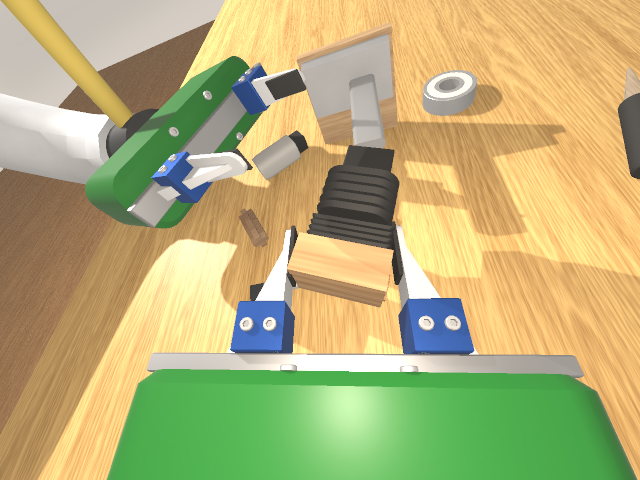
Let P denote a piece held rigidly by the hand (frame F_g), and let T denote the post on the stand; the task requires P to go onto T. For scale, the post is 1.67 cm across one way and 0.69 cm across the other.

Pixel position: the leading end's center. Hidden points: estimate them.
(370, 156)

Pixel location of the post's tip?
(369, 146)

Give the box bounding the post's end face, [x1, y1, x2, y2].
[354, 138, 385, 153]

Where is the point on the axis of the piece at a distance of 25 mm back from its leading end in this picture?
(360, 196)

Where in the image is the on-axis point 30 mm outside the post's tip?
(374, 187)

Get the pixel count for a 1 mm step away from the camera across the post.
1.5

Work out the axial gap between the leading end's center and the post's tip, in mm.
12.6

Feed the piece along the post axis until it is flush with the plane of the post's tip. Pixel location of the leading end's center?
(368, 139)

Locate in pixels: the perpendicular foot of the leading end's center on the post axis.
(371, 162)

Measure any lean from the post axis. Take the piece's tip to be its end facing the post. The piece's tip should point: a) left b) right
a

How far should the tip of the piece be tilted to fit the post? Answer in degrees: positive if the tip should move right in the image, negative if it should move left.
-16°

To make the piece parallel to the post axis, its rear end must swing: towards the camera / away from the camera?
Towards

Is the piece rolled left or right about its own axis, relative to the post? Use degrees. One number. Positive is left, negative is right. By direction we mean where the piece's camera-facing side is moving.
-11

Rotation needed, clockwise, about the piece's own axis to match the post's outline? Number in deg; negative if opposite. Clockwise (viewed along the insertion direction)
-11

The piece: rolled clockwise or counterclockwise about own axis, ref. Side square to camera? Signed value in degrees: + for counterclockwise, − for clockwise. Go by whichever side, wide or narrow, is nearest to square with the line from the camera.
8

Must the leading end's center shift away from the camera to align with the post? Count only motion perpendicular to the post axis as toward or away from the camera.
Yes

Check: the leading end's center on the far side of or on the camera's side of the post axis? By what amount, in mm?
4.1 mm to the camera's side
